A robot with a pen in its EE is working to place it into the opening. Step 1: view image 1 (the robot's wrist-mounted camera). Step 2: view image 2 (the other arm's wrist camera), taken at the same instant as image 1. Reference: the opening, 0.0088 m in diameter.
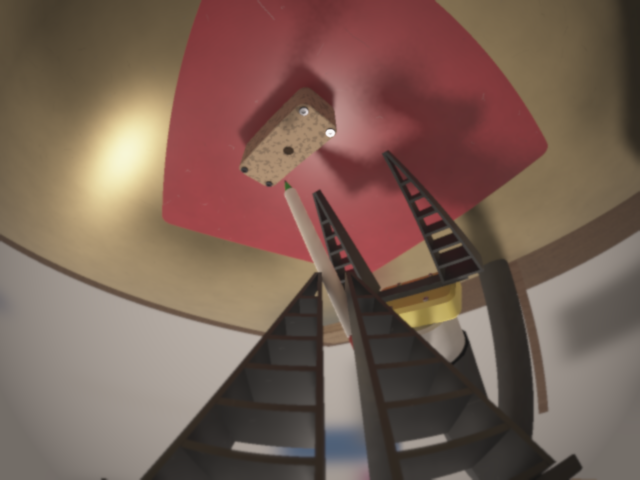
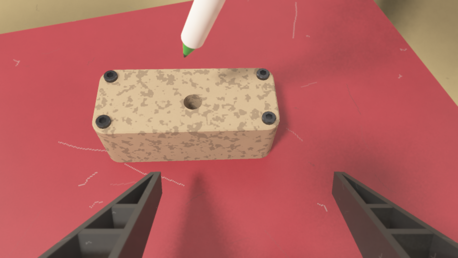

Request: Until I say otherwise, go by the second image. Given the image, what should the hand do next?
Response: Swing the pen's tail end 15 degrees left and 15 degrees away from the camera, pivoting on its leading end. Shift the pen 1.8 mm right and 1.0 mm away from the camera. Then slide it straight in.
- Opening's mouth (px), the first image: (288, 150)
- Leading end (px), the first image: (284, 180)
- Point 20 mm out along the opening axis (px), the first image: (286, 167)
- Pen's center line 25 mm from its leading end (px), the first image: (295, 204)
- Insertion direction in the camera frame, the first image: [-0.01, -0.84, 0.54]
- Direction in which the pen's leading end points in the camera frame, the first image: [-0.37, -0.76, 0.54]
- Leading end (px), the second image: (184, 56)
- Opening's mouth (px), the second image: (192, 101)
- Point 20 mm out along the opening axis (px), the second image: (190, 74)
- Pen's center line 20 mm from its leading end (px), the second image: (197, 27)
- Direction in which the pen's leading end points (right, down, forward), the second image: [-0.34, 0.30, 0.89]
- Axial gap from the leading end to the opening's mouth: 31.9 mm
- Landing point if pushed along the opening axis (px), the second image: (189, 103)
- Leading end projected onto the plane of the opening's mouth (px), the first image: (288, 152)

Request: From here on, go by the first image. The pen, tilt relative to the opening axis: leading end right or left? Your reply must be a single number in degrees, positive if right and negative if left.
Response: -20

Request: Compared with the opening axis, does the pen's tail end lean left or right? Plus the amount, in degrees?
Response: 20 degrees right

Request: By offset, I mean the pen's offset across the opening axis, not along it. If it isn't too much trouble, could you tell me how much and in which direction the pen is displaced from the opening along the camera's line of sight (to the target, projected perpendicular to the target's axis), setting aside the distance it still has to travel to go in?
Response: 2.1 mm away from the camera
